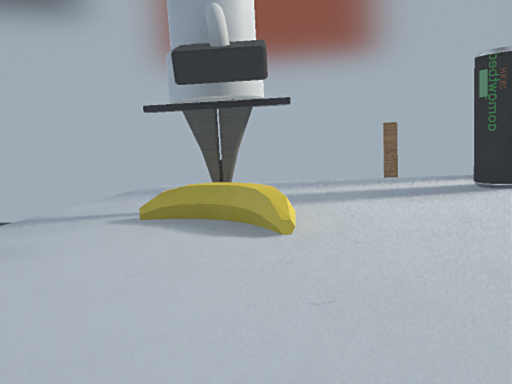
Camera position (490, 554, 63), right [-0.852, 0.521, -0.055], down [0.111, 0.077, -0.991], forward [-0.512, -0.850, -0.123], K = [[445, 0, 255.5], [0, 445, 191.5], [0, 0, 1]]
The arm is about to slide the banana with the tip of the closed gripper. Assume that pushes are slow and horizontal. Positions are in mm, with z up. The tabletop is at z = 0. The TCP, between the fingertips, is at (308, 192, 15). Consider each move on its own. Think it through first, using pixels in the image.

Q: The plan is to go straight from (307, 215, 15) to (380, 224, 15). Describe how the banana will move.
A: Center of mass: (224, 203)
Path: (235, 193) to (158, 205)
Looking along the push, its line passes 29 mm right of the center of mass.
Pushing on the right turns it counterclockwise.
Answer: It slides, and turns counterclockwise by about 35° (seen from above).

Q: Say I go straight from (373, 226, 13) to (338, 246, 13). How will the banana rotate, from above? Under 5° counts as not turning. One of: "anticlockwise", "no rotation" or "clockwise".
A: Center of mass: (224, 203)
Path: (167, 207) to (219, 204)
The line of the push goes through the center of mass.
The fingertip meets that side 68° from head-on, so it slides along it, and the force ends up left of the center of mass.
That turns it clockwise.
Answer: clockwise

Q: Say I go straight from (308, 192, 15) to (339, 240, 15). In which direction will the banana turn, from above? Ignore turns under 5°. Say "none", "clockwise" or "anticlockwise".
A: Center of mass: (224, 203)
Path: (222, 192) to (215, 200)
Looking along the push, its line passes 7 mm right of the center of mass.
Pushing on the right turns it counterclockwise.
Answer: anticlockwise
